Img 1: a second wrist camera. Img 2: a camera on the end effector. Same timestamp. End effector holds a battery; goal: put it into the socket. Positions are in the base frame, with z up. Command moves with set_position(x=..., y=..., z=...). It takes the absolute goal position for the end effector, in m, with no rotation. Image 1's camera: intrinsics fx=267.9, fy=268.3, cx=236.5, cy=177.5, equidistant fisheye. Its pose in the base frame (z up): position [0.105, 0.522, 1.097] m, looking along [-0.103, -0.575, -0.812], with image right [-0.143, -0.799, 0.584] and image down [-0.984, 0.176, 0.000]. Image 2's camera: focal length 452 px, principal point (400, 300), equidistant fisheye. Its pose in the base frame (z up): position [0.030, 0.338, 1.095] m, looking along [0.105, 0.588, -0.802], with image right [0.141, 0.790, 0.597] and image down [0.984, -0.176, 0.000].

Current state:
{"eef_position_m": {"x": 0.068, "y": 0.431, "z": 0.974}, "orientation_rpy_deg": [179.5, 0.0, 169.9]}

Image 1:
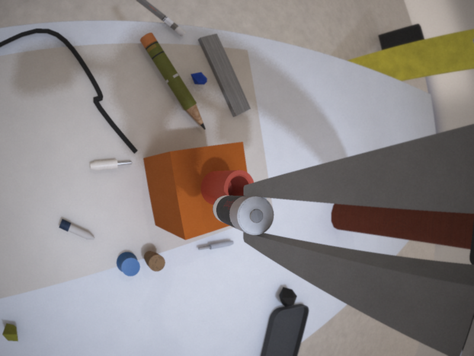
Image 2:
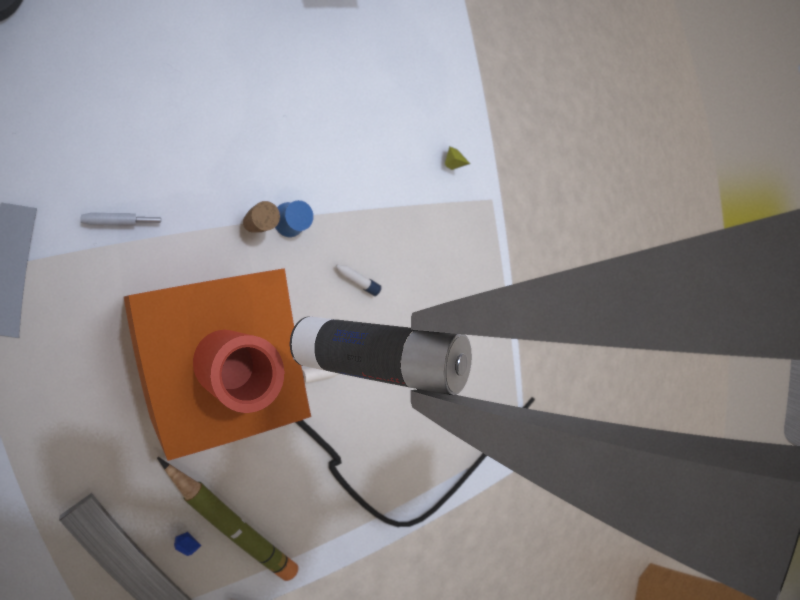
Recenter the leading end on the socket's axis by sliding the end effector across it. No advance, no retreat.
set_position(x=0.078, y=0.406, z=0.974)

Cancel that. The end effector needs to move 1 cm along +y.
set_position(x=0.068, y=0.441, z=0.974)
